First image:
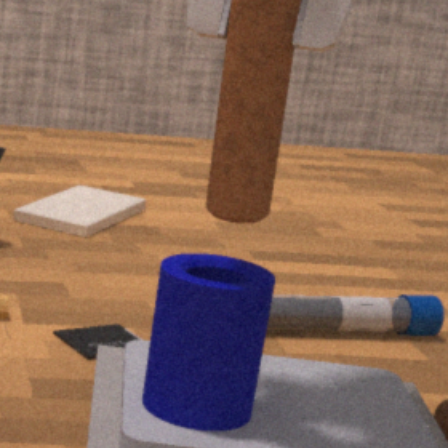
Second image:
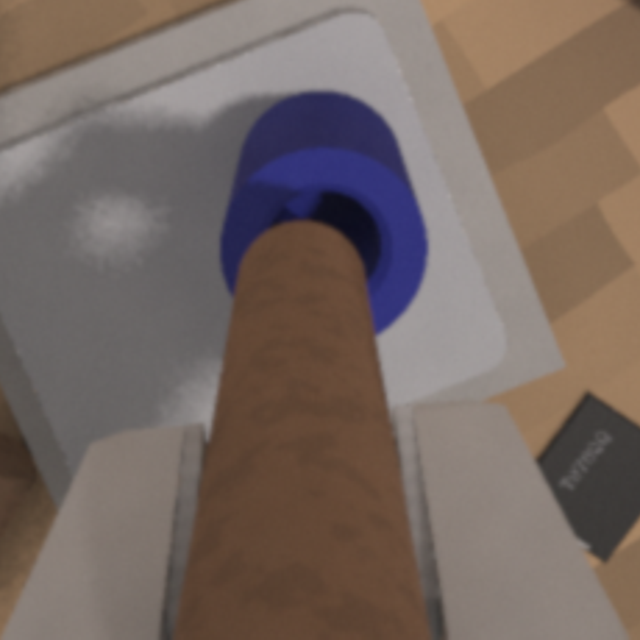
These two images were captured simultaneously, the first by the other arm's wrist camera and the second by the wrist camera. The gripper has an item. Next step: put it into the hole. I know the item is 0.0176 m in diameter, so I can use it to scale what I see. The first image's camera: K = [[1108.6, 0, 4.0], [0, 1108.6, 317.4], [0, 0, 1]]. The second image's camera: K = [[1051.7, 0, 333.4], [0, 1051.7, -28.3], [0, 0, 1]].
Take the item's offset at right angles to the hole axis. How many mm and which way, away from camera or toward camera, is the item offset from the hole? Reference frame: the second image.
2 mm toward the camera.
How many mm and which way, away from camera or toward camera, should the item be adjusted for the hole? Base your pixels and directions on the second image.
2 mm away from the camera.
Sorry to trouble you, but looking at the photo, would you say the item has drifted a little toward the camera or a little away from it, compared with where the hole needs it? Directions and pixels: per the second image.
toward
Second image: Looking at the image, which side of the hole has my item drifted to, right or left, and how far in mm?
Left, 3 mm
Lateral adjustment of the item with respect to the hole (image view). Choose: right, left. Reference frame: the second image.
Right
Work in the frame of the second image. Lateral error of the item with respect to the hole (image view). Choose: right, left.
Left
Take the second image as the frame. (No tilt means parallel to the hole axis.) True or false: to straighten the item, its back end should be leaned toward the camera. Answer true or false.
false
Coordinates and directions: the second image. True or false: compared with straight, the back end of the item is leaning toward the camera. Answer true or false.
true
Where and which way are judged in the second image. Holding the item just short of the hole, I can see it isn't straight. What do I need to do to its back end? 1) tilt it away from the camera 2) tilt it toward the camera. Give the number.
1
